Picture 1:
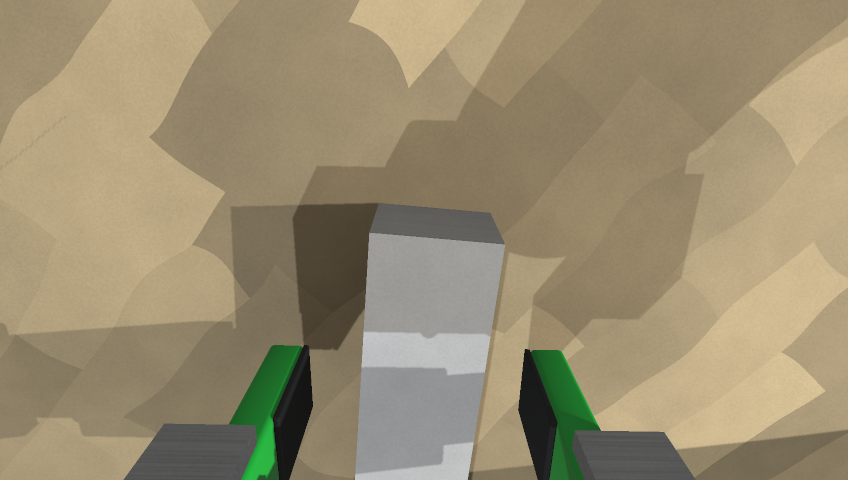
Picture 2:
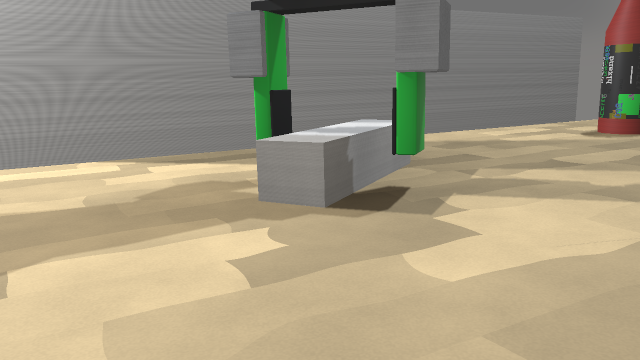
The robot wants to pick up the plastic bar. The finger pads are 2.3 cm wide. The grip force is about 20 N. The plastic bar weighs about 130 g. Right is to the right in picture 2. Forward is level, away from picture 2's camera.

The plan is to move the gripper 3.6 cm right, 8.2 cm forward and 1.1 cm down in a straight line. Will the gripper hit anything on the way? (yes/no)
no
